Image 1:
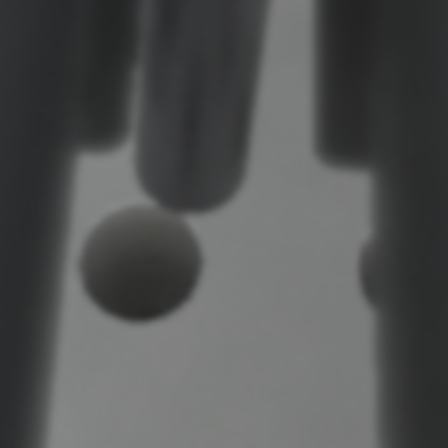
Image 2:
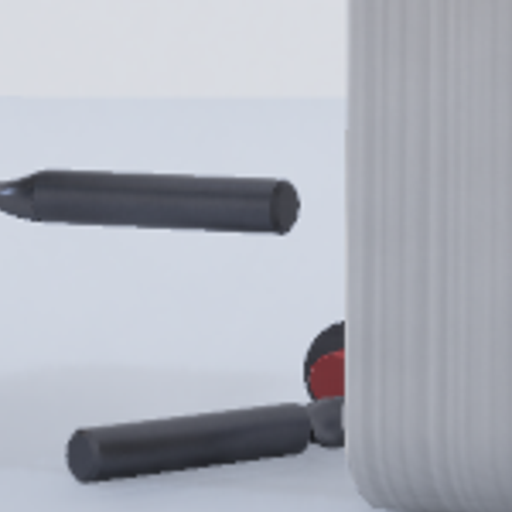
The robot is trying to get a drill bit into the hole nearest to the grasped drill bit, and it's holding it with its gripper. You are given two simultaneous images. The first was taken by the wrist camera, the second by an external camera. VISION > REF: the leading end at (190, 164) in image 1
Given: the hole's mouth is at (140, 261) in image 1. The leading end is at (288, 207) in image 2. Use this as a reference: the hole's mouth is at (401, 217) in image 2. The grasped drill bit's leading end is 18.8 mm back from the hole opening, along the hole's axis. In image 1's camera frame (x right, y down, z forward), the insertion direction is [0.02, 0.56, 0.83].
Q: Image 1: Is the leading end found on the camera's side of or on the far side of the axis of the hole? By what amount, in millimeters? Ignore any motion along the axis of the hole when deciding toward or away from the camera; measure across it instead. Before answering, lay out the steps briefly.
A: Image 1: leading end at (190, 164), hole at (140, 261)
Image 2: leading end at (288, 207), hole at (401, 217)
Let g be the gap along the axis, d the offset away from image 1's camera, and s the offset to the right in image 1
s ≈ 4.3 mm
In image 1 it looks 5.6 mm out along the axis: 0.37 g + 0.93 d - 0.03 s = 5.6
In image 2 it looks 15.5 mm out along the axis: 0.92 g + 0.04 d - 0.4 s = 15.5
Solving: g = 18.8 mm, d = -1.3 mm
Final answer: camera's side, 1.3 mm
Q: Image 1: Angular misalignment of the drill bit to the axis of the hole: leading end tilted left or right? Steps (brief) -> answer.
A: Leading end at (190, 164)
20 mm back along its center line: (202, 35)
If it were straight, that would be at (175, 34)
The difference has a component of 26.4 px right
At about 16.46 px/mm, that's 26.4 / 16.46 = 1.6 mm
Its back end leans asin(1.6 / 20) = 5° that way, so its leading end points left
Final answer: left
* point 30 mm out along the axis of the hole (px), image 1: (112, 86)
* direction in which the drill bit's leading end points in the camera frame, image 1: [-0.07, 0.56, 0.83]
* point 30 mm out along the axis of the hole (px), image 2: (200, 210)
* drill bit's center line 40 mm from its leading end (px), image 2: (43, 195)
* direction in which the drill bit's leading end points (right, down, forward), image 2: [0.91, -0.01, -0.42]
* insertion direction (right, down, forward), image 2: [0.94, -0.01, -0.35]
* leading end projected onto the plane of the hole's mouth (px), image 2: (414, 211)
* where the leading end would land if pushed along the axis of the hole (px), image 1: (202, 268)
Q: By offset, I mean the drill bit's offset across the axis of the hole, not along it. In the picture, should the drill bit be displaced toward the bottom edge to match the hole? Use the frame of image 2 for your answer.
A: Yes
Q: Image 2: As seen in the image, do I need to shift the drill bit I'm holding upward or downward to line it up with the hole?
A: downward
